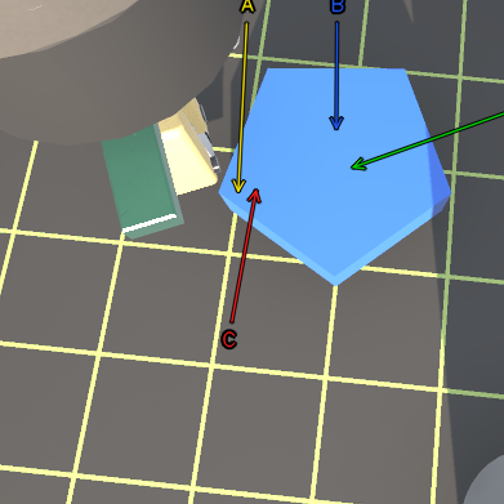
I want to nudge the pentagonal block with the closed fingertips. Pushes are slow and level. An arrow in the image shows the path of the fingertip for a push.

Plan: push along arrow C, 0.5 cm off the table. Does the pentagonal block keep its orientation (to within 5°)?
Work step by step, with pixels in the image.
The push goes from (231, 322) to (256, 190).
In the image, it goes mostly up.
The center of mass is at (336, 167). Projected to the push's height, it's at (336, 172).
The push's line passes left of the center of mass.
Pushing up, left of the center of mass, turns it clockwise.
Answer: No
